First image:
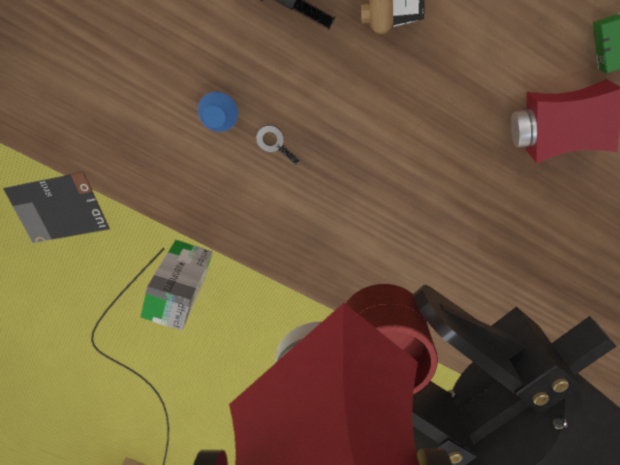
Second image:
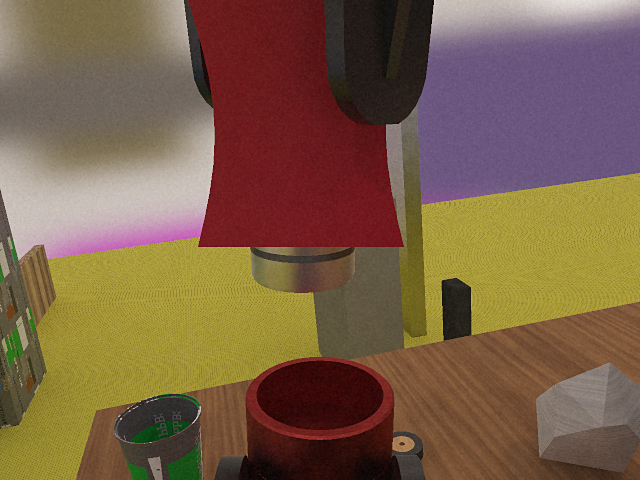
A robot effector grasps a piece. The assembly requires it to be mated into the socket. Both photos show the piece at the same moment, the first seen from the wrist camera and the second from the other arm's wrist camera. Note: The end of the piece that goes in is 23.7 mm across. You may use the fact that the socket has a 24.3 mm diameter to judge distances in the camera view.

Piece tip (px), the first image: [320, 356]
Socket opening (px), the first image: [390, 364]
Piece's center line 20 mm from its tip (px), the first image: [321, 412]
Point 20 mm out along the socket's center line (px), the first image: [400, 413]
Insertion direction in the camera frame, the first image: [0.01, -0.43, 0.90]
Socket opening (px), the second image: [319, 391]
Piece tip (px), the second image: [303, 274]
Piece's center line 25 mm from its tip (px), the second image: [302, 166]
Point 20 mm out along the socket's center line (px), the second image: [319, 294]
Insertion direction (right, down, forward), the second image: [0.00, 0.96, 0.28]
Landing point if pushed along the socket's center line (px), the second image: [303, 332]
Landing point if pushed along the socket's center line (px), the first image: [320, 324]
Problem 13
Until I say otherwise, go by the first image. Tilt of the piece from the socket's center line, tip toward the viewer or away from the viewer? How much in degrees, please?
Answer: 0.0°
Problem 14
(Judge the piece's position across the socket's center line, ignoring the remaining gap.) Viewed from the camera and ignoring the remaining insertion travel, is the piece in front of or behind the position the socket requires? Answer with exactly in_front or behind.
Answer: in_front
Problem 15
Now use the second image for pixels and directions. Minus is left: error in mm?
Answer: -3.4 mm
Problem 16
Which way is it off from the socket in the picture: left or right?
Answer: Left
